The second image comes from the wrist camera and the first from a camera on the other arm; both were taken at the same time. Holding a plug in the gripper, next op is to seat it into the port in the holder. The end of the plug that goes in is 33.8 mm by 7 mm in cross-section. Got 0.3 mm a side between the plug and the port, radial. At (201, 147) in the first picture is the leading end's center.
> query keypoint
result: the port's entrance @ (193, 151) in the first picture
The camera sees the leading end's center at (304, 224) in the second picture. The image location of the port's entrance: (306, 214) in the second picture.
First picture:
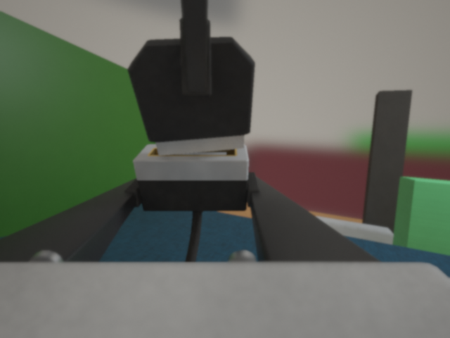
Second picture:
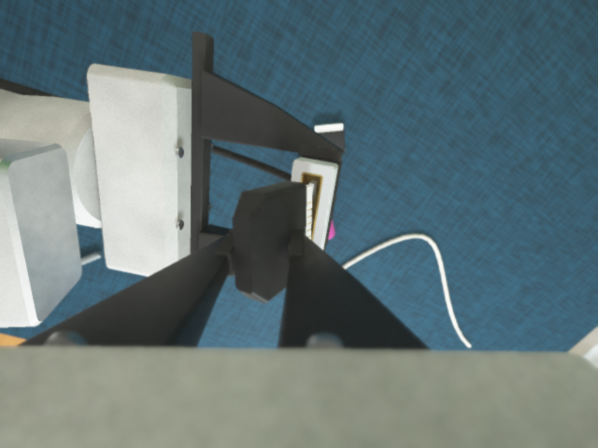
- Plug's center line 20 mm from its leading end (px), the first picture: (197, 101)
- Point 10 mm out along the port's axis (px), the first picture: (191, 128)
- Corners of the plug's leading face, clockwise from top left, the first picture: (160, 145), (241, 138), (244, 148), (158, 156)
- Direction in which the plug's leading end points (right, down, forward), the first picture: [0.00, 0.75, 0.66]
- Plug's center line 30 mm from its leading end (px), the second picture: (260, 246)
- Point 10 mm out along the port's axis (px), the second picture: (300, 222)
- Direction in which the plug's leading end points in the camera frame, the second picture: [0.49, -0.23, 0.84]
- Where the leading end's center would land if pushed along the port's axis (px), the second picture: (305, 222)
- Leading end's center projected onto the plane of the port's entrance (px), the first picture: (202, 151)
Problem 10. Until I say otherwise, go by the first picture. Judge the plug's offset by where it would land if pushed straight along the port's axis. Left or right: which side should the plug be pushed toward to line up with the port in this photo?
left
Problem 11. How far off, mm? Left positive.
-3.5 mm
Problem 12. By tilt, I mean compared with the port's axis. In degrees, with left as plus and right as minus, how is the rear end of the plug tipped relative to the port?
+2.6°
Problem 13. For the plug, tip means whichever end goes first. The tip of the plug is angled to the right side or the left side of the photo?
It is angled to the right side.
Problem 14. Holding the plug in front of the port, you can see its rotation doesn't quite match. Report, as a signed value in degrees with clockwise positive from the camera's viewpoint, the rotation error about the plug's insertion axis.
-7.8 degrees
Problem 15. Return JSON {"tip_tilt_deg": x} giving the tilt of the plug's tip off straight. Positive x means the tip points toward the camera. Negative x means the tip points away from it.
{"tip_tilt_deg": -15.8}
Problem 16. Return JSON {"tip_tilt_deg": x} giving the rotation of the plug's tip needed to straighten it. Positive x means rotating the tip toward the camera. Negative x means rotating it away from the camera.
{"tip_tilt_deg": 15.8}
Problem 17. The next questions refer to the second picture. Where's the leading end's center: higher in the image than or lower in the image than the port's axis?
Lower
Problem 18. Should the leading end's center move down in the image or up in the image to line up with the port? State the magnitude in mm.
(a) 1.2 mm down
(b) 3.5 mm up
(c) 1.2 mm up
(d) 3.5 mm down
b
